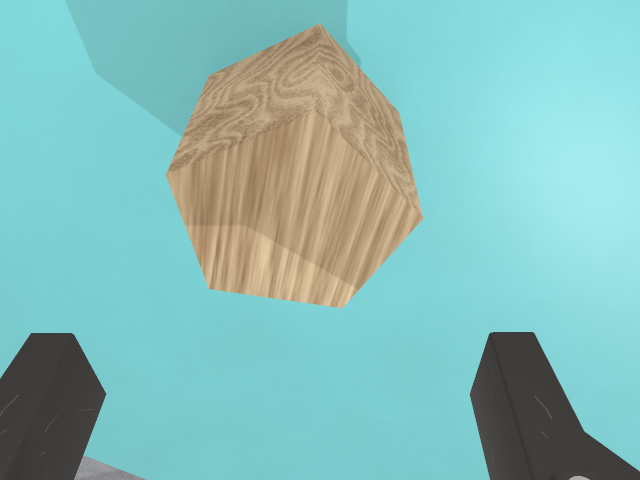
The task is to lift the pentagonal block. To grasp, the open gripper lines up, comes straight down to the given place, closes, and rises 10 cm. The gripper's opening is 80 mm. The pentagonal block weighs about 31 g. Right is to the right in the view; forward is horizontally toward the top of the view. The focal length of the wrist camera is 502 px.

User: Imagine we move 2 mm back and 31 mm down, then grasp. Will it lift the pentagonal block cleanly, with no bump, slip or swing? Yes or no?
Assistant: No
